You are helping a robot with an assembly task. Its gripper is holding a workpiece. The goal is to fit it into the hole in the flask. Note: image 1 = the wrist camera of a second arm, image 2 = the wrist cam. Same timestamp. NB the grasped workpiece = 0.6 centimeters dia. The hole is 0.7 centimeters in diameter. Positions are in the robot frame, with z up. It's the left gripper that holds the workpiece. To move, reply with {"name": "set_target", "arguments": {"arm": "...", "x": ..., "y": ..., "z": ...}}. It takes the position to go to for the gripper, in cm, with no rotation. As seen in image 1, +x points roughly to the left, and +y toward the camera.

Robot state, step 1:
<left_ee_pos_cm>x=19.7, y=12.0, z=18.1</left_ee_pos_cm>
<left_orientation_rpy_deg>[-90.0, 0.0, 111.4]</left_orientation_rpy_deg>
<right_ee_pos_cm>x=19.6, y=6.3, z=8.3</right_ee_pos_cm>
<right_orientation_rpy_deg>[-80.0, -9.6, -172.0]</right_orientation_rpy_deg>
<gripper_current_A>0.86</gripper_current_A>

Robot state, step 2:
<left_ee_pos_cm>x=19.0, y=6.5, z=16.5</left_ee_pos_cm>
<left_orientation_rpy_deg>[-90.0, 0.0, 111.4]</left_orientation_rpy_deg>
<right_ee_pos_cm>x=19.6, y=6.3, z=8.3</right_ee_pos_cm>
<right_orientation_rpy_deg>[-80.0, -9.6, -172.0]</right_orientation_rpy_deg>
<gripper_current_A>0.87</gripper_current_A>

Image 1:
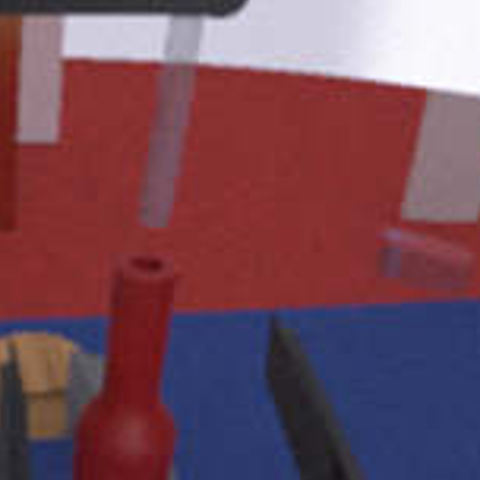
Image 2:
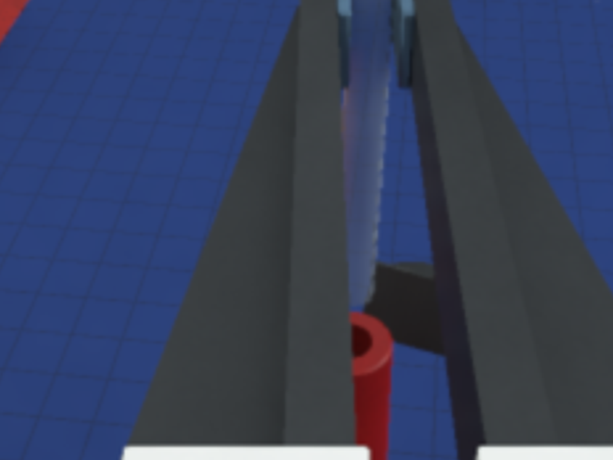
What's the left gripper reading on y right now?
6.5 cm
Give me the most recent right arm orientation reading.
[-80.0, -9.6, -172.0]
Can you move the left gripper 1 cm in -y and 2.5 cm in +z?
{"name": "set_target", "arguments": {"arm": "left", "x": 19.0, "y": 5.5, "z": 19.0}}
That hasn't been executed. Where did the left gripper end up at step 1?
x=19.7, y=12.0, z=18.1
